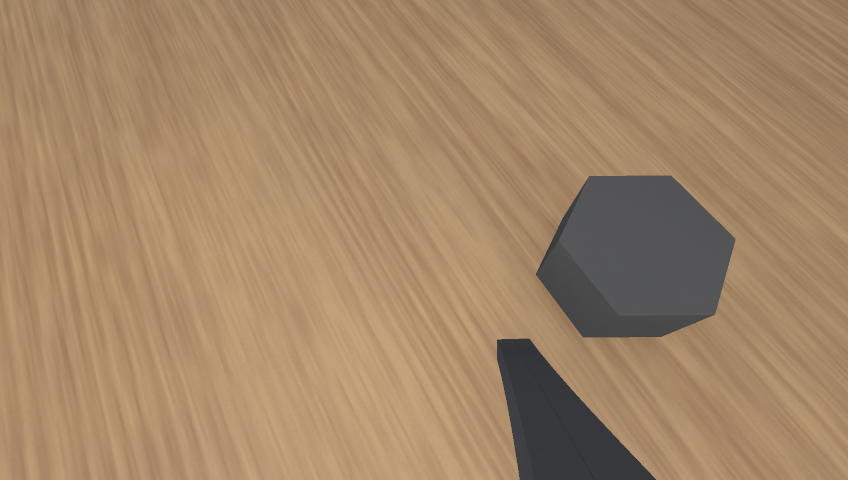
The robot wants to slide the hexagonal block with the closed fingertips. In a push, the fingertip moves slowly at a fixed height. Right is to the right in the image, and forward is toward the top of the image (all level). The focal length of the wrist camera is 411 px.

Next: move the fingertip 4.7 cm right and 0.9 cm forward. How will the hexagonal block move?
It slides, and turns counterclockwise by about 35° (seen from above).

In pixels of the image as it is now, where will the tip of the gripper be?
(645, 319)

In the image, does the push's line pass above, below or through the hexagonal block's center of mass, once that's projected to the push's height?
Below it
